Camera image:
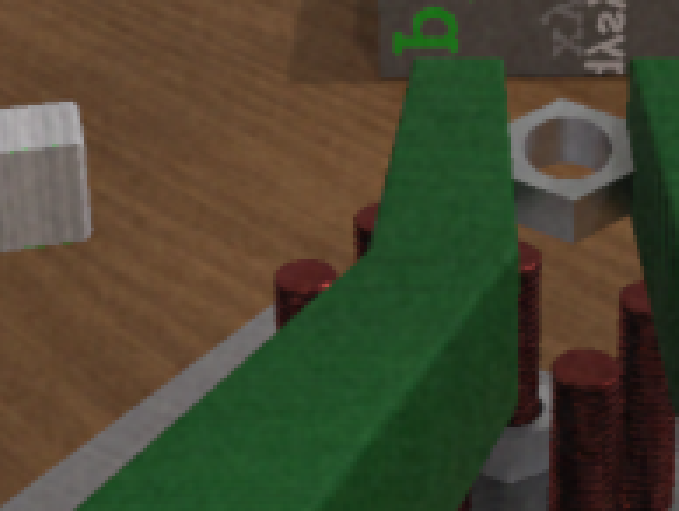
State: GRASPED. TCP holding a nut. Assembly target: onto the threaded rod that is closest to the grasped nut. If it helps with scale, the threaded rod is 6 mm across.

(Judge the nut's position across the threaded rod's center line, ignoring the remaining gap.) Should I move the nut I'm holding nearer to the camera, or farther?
I should move it farther.

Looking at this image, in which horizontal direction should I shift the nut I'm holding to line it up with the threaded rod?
To the right.

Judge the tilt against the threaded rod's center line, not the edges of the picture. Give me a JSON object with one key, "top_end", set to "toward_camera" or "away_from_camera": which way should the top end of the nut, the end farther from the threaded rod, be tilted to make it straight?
{"top_end": "away_from_camera"}

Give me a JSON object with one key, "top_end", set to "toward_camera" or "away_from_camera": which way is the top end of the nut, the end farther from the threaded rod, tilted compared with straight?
{"top_end": "toward_camera"}
